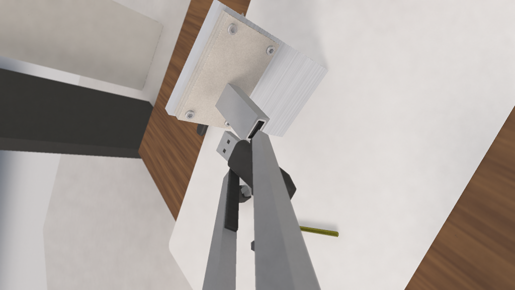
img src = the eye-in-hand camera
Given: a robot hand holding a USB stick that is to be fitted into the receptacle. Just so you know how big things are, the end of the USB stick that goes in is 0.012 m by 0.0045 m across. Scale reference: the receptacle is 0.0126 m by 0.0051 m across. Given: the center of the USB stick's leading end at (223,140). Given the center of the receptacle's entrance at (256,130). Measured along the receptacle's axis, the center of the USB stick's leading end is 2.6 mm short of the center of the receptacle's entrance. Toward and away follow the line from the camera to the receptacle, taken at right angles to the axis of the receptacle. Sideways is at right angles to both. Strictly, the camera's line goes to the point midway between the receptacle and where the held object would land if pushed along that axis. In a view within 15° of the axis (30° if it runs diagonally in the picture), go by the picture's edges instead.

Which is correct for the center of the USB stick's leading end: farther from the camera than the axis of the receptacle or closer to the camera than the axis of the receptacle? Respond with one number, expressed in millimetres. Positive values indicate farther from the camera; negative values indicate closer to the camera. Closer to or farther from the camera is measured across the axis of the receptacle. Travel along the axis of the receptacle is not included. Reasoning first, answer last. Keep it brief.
Tip at (223,140), receptacle at (256,130)
Gap along the axis ≈ 2.6 mm
Pushed straight in, it lands at (221,137)
Its miss has a component of 15.5 px closer to the camera
Scale that way ≈ 1.19 px/mm
Offset = 15.5 / 1.19 = 13.0 mm
Answer: -13.0
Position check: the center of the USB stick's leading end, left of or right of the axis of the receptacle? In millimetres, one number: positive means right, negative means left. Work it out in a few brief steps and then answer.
Tip at (223,140), receptacle at (256,130)
Gap along the axis ≈ 2.6 mm
Pushed straight in, it lands at (221,137)
Its miss has a component of 32.4 px left
Scale that way ≈ 1.83 px/mm
Offset = 32.4 / 1.83 = 17.7 mm
Answer: -17.7
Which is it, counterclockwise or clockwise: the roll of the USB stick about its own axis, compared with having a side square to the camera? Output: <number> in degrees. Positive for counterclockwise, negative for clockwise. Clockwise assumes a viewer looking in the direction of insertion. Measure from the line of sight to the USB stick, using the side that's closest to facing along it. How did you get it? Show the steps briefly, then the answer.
Across its tip, its midline runs from (218,150) to (227,130)
Square to the camera, that would run from (215,149) to (230,132)
So it's rolled about 26° counterclockwise
Answer: +26
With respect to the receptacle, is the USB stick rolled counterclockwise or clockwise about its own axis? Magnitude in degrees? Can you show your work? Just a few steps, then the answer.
Across its tip, its midline runs from (218,150) to (227,130)
Matched to the receptacle, that would run from (218,150) to (227,130)
So it's rolled about 0°
Answer: 0 degrees
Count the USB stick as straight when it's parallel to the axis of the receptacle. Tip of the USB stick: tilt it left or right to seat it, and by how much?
Right by 10°
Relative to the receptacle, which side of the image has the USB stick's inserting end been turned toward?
Left
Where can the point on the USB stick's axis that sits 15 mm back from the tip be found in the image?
(240,156)
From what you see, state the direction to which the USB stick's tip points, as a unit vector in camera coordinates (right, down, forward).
[-0.65, -0.51, 0.56]
